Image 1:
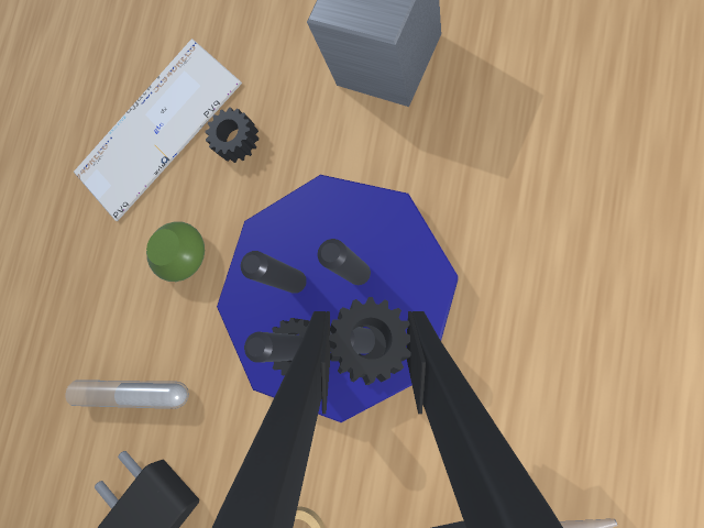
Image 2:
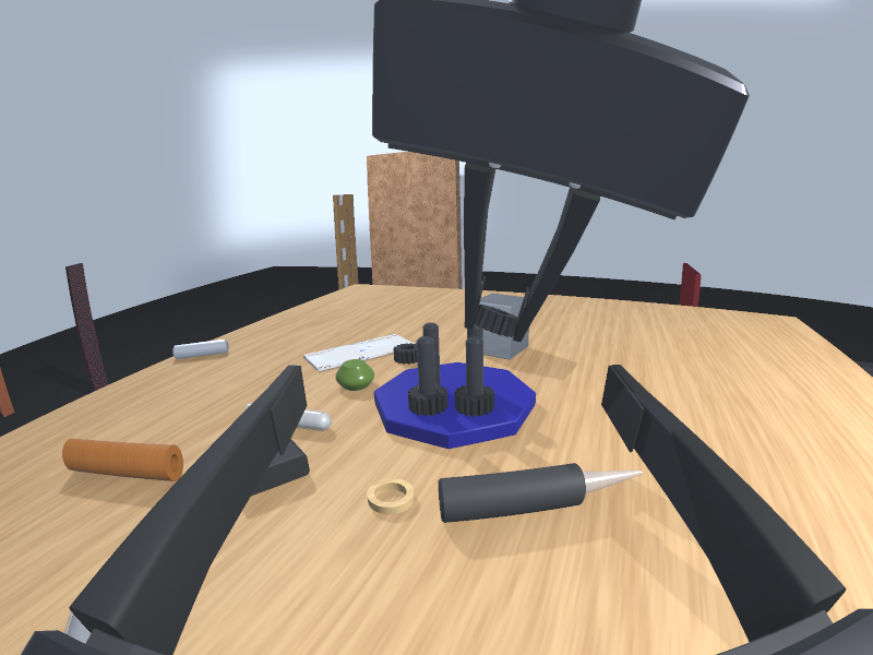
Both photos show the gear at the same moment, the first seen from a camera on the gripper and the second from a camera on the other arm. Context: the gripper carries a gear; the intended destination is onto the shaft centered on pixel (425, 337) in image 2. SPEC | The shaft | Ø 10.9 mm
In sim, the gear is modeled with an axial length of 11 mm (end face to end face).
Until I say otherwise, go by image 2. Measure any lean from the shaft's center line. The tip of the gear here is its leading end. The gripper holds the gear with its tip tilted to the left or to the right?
The tip is tilted to the left.
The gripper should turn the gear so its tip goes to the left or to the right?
So the tip goes to the right.
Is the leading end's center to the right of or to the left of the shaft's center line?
right
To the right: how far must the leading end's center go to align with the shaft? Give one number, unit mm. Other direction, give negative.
-41.0
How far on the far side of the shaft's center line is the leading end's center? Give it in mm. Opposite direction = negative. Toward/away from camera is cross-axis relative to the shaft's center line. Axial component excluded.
-5.1
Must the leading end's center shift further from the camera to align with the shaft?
yes
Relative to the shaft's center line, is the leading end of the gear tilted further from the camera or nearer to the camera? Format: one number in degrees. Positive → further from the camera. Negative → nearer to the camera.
-6
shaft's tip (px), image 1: (255, 347)
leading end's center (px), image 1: (366, 344)
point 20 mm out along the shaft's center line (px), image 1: (228, 346)
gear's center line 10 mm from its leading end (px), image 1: (370, 338)
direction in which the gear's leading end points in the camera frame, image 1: [-0.09, 0.30, 0.95]
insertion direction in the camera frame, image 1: [0.23, 0.16, 0.96]
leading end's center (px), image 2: (493, 329)
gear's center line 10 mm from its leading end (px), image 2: (498, 313)
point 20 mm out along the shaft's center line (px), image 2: (423, 306)
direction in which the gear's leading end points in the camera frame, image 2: [-0.31, 0.93, 0.20]
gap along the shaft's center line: 6.2 mm
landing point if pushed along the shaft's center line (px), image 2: (493, 339)
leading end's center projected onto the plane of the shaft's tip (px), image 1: (370, 344)
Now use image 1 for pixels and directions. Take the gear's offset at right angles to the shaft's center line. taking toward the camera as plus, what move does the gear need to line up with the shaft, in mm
-41.3 mm
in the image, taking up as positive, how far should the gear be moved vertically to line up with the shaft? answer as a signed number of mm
-1.7 mm
